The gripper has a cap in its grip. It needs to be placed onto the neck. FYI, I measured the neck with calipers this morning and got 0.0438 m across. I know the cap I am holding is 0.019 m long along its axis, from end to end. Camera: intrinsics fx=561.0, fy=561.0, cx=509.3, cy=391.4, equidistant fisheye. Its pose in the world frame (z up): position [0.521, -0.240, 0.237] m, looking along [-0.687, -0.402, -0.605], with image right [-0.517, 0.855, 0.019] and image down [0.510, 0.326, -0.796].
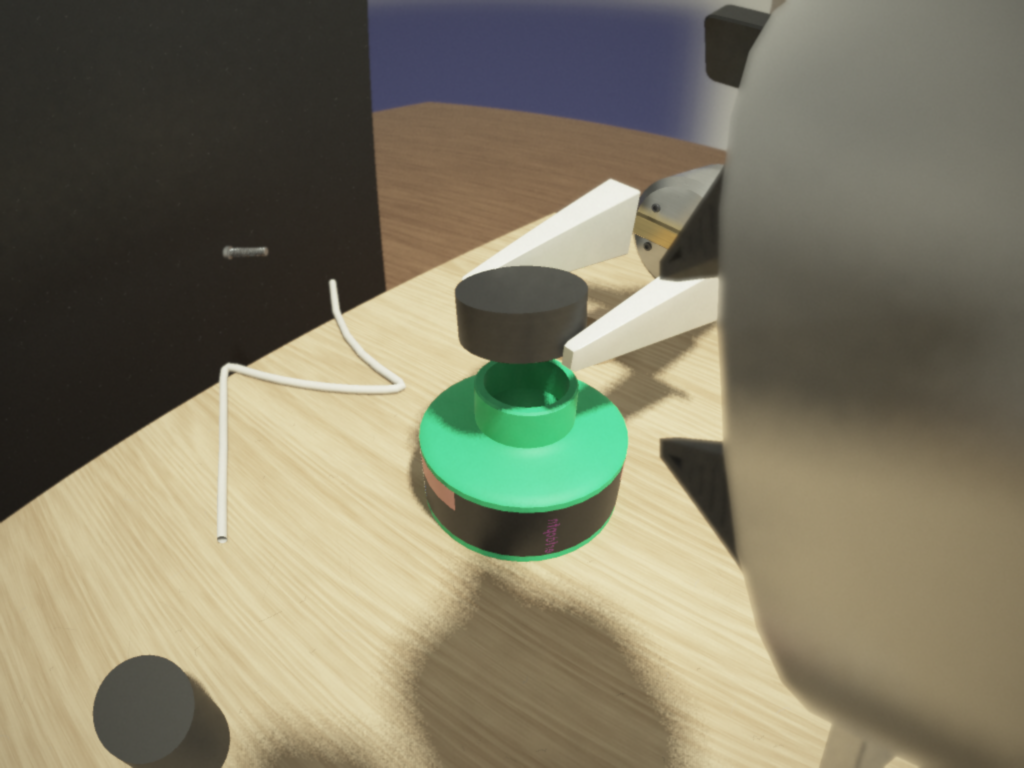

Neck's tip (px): [526, 380]
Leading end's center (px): [522, 333]
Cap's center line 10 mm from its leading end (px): [521, 309]
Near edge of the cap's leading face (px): [520, 364]
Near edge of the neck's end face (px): [525, 412]
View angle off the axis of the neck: 54°
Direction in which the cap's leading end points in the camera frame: [0.04, 0.85, 0.52]
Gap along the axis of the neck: 26 mm
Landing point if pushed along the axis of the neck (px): [520, 387]
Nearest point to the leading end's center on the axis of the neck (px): [528, 327]
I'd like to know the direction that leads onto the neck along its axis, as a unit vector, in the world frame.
[0.00, 0.00, -1.00]
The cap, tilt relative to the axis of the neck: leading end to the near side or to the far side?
Near side
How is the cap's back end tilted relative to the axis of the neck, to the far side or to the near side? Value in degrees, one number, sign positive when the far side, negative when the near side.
6
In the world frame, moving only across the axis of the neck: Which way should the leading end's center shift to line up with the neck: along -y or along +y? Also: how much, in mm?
0 mm
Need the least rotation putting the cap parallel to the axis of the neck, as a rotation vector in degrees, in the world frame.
[-6, 3, 0]
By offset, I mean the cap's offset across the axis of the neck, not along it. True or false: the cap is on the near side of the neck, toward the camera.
True
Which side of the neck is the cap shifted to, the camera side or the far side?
The camera side, 5 mm.
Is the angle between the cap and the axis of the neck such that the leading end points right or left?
Right
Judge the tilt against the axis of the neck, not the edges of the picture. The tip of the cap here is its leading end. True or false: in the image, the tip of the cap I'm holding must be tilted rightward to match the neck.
False
